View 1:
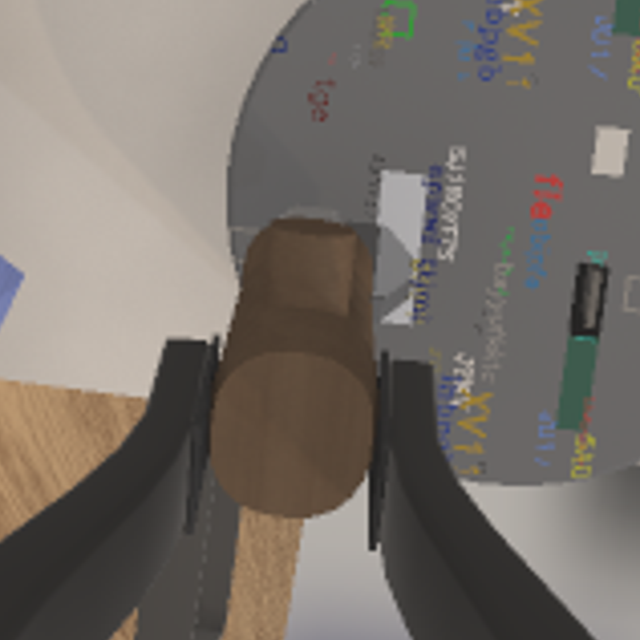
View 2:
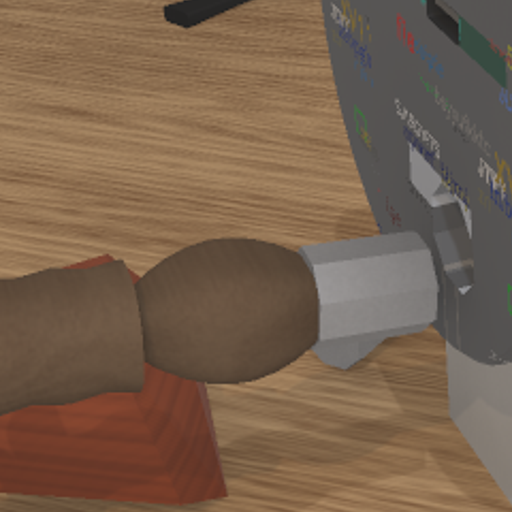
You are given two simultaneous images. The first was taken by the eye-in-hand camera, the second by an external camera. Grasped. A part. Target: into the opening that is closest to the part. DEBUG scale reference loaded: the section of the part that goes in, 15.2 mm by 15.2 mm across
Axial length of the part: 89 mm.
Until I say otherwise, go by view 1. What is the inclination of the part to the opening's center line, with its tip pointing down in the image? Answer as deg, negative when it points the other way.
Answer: +1

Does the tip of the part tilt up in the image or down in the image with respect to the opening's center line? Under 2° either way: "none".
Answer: none

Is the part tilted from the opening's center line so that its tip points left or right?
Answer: left

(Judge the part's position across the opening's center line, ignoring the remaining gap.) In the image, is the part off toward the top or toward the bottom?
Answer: Top

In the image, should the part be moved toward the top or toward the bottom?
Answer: Bottom
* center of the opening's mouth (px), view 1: (361, 272)
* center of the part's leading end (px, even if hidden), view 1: (310, 251)
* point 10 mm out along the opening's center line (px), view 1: (356, 287)
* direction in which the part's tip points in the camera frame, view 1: [-0.01, -0.20, 0.98]
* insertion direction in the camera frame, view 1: [0.10, -0.21, 0.97]
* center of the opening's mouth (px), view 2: (452, 238)
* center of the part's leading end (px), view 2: (421, 280)
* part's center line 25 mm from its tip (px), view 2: (266, 304)
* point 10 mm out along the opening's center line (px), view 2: (392, 253)
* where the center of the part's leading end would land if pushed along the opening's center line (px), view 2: (446, 274)
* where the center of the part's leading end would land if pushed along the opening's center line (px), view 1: (313, 245)

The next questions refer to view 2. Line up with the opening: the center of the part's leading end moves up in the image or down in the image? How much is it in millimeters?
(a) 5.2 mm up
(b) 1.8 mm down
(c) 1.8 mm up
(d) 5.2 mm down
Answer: a

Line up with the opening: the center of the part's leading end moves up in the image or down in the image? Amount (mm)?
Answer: 5.2 mm up

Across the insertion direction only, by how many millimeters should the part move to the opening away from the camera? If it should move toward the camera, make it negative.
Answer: -7.7 mm

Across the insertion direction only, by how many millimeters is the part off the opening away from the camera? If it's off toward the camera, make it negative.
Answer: +7.7 mm

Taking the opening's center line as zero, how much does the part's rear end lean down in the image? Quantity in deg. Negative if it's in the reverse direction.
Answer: -6

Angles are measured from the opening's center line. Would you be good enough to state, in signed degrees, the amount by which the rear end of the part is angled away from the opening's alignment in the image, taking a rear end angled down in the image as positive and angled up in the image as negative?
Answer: -6°
